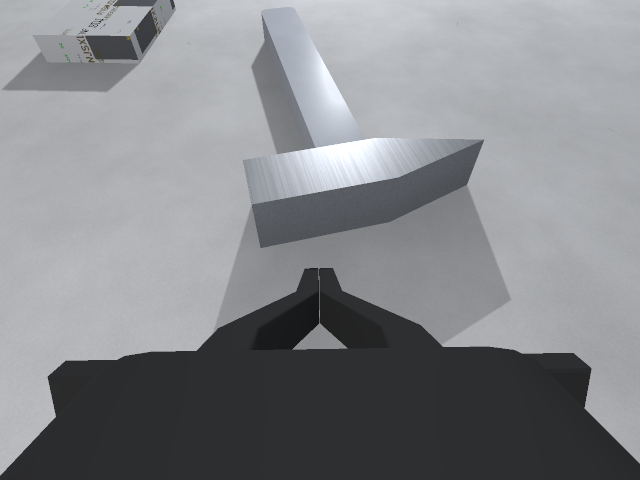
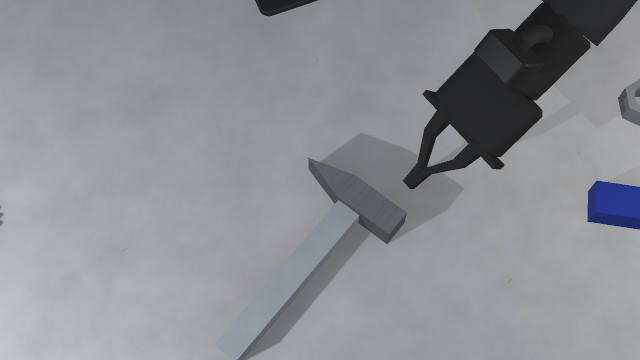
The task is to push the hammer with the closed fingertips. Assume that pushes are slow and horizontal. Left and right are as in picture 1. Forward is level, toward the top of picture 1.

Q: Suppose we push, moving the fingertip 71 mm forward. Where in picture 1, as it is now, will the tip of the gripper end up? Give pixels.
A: (319, 157)

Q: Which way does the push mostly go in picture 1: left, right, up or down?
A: up

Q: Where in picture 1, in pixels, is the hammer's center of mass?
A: (340, 173)

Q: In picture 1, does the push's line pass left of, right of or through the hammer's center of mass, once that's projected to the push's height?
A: Left of it

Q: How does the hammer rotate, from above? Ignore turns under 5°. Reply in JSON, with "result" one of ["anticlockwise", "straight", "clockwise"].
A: {"result": "clockwise"}

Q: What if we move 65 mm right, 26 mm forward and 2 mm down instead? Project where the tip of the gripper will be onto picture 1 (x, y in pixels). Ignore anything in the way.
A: (479, 230)

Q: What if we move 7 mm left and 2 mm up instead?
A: (300, 279)
